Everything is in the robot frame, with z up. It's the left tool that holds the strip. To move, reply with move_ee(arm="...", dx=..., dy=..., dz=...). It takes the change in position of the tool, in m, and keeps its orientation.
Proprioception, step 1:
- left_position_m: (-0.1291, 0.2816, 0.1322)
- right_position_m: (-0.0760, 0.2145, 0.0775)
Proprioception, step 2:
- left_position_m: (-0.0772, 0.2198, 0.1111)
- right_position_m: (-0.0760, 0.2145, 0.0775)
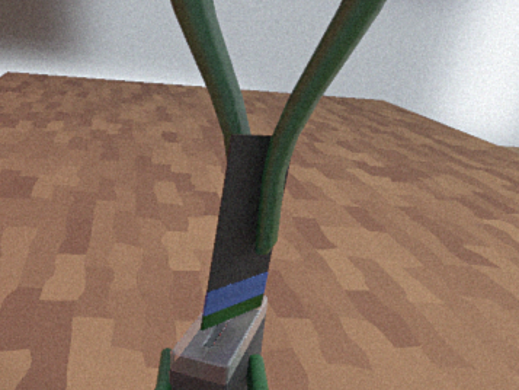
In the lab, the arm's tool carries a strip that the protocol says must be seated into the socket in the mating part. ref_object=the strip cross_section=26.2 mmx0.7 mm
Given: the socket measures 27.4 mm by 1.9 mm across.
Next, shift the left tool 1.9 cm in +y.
move_ee(arm="left", dx=0.0000, dy=0.0190, dz=0.0000)
